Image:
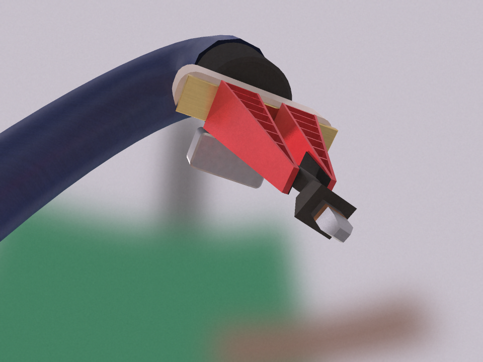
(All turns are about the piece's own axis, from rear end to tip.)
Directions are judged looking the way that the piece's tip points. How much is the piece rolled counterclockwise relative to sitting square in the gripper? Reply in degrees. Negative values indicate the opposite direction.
15
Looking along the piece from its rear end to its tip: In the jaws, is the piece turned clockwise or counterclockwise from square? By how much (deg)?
Counterclockwise, 15°
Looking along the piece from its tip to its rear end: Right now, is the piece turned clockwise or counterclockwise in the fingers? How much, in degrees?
Clockwise, 15°
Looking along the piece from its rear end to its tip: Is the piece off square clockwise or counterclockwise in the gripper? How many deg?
Counterclockwise, 15°
